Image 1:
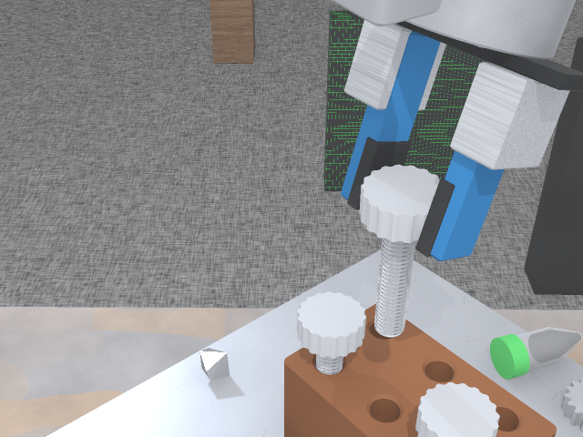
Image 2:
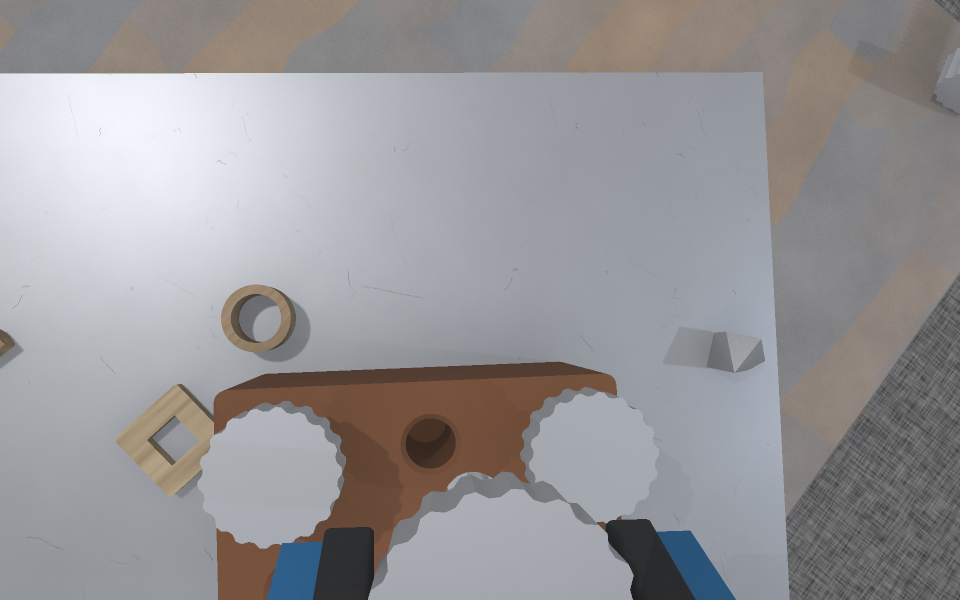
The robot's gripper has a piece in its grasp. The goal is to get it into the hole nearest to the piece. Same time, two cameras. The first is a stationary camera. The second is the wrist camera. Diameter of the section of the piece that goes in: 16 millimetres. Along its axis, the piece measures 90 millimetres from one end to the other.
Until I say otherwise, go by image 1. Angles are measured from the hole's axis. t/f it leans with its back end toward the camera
true
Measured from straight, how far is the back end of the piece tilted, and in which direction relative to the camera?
5°, toward the camera
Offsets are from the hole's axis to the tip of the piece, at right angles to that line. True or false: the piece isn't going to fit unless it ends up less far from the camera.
True
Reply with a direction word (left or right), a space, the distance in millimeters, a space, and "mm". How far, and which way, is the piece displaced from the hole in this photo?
left 2.5 mm
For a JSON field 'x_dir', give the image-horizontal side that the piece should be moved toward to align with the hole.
right
